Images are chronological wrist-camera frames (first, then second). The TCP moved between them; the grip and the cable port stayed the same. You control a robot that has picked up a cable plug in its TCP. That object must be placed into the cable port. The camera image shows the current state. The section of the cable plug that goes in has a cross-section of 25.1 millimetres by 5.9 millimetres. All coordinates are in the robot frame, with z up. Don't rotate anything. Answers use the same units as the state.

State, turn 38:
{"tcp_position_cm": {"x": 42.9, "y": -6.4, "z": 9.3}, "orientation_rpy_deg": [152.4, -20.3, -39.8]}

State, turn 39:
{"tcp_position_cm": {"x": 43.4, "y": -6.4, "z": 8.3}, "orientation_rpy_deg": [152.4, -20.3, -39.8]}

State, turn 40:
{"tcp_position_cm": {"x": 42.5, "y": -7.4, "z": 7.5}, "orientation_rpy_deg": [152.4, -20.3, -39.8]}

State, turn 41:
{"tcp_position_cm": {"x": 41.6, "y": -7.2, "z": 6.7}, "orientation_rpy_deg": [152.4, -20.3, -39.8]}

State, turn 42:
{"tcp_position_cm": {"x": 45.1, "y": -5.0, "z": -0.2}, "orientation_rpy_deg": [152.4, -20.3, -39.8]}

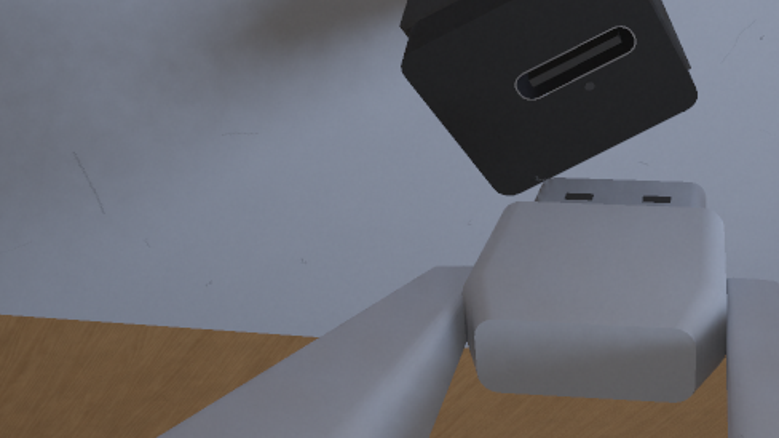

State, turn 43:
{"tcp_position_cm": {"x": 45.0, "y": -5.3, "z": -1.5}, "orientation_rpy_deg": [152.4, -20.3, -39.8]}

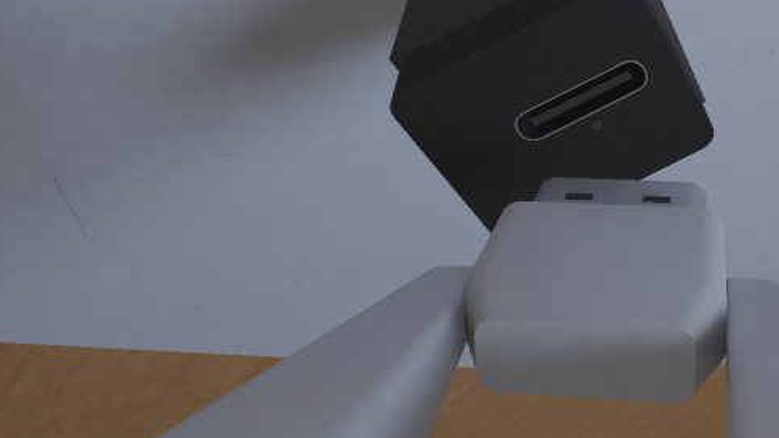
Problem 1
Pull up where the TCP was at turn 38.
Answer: {"x": 42.9, "y": -6.4, "z": 9.3}
